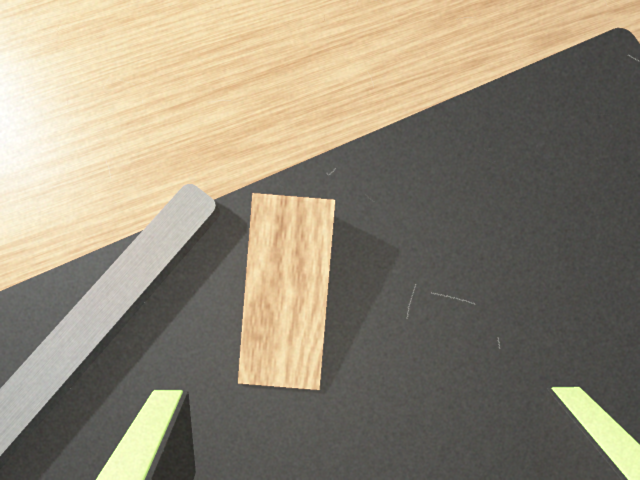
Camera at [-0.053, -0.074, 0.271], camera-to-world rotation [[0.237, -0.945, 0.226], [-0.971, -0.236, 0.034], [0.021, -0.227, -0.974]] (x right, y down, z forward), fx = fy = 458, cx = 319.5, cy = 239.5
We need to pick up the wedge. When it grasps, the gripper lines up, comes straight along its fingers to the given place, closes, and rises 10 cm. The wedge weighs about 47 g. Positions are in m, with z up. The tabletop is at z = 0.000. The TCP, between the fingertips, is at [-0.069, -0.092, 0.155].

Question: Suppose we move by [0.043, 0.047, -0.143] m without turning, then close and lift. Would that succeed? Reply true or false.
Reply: true
